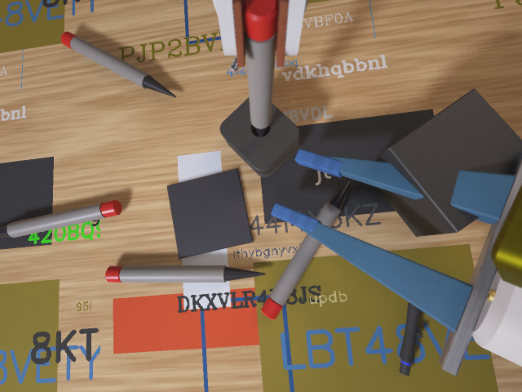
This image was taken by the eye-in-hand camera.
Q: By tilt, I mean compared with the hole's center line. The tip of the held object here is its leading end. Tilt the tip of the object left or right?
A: Right

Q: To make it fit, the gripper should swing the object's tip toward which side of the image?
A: Right

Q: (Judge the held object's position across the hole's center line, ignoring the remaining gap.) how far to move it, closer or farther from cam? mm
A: farther, 6.3 mm

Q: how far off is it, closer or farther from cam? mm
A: closer, 6.3 mm
